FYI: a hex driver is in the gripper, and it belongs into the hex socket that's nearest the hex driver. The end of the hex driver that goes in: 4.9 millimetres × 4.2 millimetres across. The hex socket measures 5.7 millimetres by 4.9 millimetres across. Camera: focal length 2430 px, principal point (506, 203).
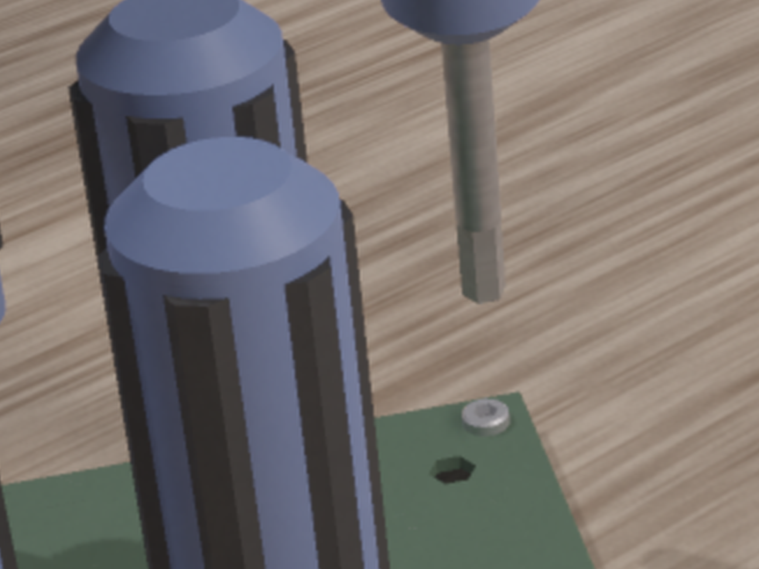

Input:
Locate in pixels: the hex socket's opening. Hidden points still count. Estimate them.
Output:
(452, 469)
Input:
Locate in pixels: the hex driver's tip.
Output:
(483, 292)
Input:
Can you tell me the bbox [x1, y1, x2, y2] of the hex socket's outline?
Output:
[429, 456, 475, 483]
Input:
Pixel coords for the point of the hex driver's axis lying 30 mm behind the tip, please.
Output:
(466, 58)
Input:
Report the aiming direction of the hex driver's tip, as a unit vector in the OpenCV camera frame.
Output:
[0.05, 0.81, 0.59]
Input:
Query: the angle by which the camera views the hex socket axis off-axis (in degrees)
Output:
54 degrees
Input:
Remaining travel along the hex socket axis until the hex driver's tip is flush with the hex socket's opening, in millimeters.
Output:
27.1 mm
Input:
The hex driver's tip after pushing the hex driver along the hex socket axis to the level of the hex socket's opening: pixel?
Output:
(498, 493)
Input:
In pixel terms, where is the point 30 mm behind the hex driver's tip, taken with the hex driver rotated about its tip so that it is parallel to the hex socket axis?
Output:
(465, 44)
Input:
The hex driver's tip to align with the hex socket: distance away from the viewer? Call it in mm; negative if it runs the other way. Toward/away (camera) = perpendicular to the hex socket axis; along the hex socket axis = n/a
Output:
+5.2
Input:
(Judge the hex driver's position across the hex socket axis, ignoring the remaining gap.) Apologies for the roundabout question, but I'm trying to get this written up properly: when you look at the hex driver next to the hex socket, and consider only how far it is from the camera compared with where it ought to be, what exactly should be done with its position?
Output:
Move it farther from the camera
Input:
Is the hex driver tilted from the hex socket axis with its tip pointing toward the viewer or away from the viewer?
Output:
Away
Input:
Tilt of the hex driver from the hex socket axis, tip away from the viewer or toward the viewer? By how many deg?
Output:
Away, 6 degrees
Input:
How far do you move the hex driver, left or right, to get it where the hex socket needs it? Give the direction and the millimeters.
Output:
5.1 mm left
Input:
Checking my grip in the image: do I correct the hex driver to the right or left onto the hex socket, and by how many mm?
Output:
Left, 5.1 mm
